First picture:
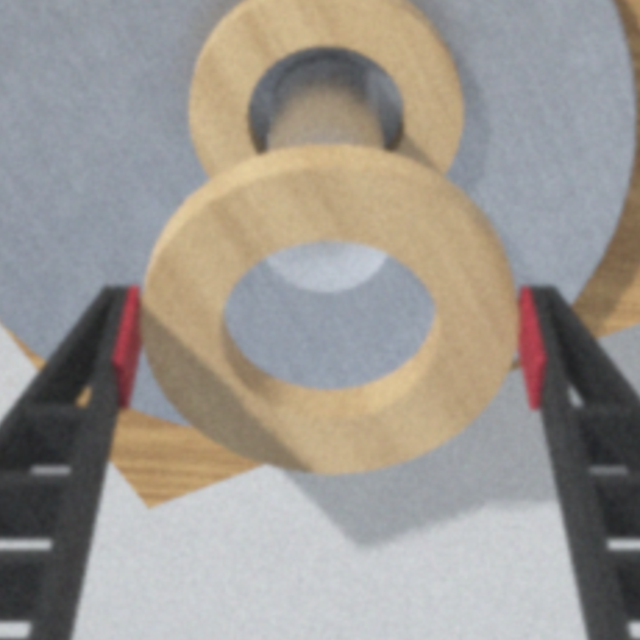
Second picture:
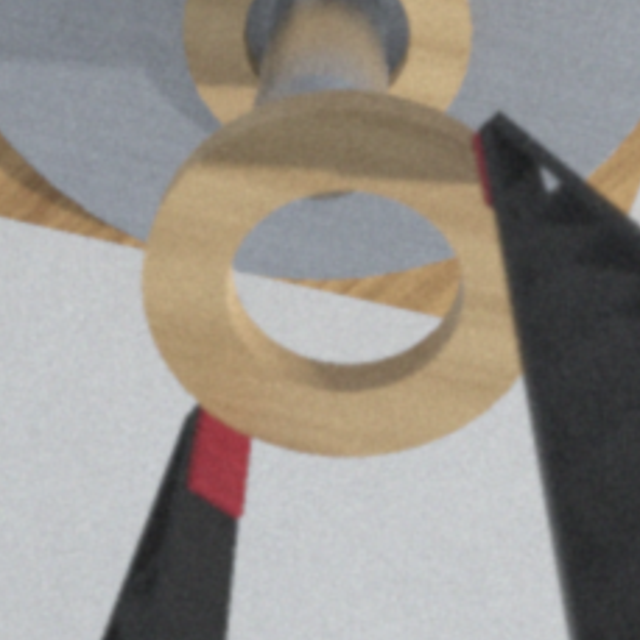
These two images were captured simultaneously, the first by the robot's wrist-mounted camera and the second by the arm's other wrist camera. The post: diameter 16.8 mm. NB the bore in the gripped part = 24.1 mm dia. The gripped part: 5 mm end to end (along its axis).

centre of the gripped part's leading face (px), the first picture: [329, 306]
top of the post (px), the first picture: [325, 238]
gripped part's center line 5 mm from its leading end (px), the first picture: [329, 332]
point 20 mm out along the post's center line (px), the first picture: [325, 329]
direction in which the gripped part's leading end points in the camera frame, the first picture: [0.00, -0.59, 0.81]
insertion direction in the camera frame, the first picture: [0.00, -0.59, 0.81]
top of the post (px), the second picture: [318, 138]
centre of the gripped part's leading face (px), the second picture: [346, 268]
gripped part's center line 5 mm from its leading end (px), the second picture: [345, 294]
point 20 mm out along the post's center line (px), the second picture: [310, 219]
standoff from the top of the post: 0.023 m
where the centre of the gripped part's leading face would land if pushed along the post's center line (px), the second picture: [350, 169]
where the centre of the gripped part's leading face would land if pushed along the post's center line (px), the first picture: [329, 201]
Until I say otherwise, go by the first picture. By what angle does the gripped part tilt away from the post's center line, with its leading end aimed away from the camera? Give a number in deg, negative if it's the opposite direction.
0
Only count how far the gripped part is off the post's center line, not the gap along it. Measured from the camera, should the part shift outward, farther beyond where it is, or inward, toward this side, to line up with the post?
Outward
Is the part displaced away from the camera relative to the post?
No
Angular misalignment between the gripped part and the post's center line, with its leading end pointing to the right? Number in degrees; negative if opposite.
0
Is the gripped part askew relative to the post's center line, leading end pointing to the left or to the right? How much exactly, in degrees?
0 deg
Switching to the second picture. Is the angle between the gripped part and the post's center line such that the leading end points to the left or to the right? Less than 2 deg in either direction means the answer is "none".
none
